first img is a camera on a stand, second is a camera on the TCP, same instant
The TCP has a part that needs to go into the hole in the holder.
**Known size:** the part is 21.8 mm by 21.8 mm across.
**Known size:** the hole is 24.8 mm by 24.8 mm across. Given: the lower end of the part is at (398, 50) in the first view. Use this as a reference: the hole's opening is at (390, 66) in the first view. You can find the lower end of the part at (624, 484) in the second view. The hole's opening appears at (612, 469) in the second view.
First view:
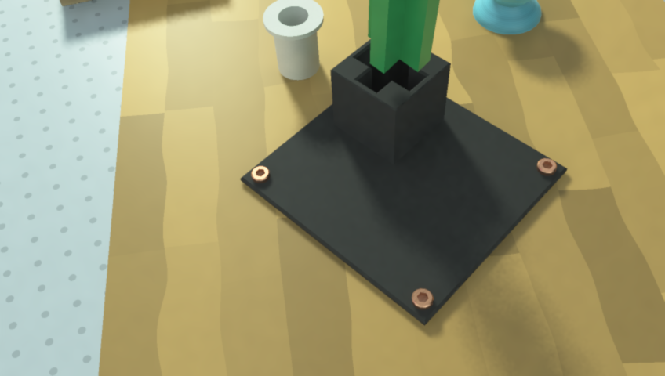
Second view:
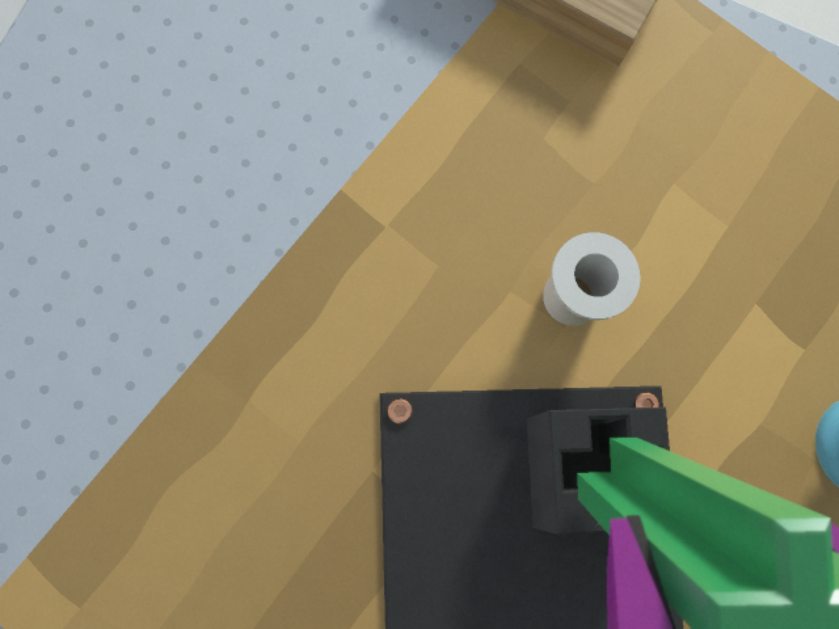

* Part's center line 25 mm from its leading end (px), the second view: (648, 502)
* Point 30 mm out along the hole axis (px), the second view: (655, 466)
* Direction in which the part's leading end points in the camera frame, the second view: [0.05, 0.06, 1.00]
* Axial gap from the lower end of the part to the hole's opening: 9.7 mm
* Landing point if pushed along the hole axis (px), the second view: (612, 484)
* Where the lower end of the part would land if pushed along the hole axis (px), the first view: (397, 71)
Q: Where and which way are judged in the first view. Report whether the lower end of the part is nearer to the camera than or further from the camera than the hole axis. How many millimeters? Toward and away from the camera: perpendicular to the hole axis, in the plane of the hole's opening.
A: 2.7 mm nearer
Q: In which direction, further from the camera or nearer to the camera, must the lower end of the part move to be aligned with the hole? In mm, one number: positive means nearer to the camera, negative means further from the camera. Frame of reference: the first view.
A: -2.7
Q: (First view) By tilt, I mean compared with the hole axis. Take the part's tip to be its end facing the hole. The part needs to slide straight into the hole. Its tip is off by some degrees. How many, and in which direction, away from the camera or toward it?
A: 10 degrees, away from the camera.
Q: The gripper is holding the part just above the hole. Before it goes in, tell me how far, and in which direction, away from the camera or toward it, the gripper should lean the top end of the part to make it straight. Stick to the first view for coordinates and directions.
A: 10 degrees, away from the camera
